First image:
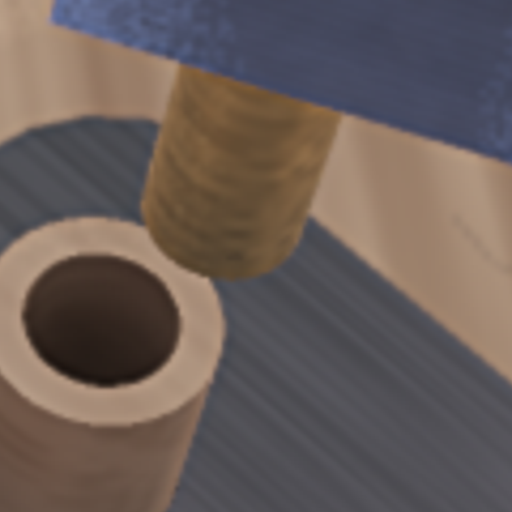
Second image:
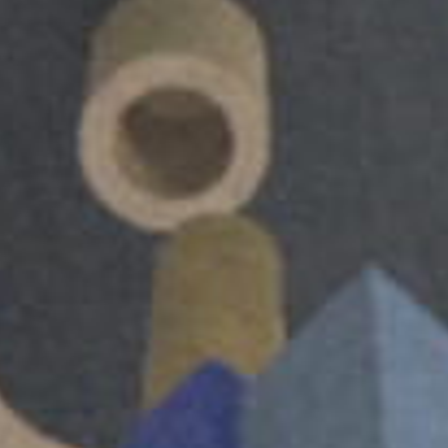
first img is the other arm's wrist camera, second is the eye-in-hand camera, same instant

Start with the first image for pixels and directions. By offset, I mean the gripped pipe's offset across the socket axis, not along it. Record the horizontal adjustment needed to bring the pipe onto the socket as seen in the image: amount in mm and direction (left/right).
3 mm left
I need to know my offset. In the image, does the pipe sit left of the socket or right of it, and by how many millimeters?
Right of it, 3 mm
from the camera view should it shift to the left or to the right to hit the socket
to the left
